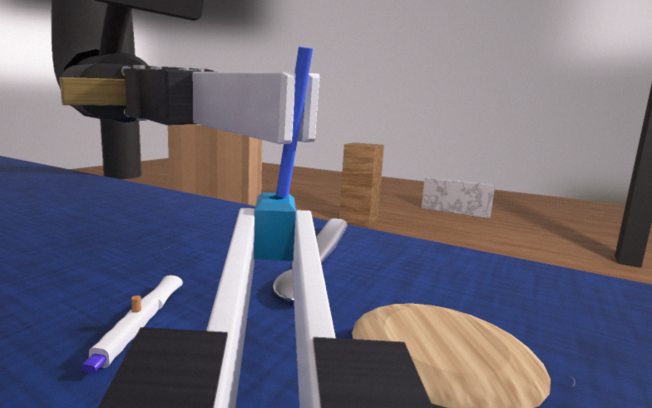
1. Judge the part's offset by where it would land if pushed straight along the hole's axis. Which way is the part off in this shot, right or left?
It's off to the right.
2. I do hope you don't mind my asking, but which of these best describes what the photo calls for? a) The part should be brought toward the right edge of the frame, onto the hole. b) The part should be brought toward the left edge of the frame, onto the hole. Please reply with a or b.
b
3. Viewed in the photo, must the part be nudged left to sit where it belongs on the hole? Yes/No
Yes
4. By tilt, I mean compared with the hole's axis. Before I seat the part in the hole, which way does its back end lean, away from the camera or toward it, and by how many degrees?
Toward the camera, by 8 degrees.
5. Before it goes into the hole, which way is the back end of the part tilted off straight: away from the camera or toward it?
The back end is tilted 8° toward the camera.
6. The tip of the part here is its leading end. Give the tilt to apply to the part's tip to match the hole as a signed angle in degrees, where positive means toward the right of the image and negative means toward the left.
+6°
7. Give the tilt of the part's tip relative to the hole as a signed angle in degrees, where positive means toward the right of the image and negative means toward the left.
-6°
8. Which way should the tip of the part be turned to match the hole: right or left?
Right
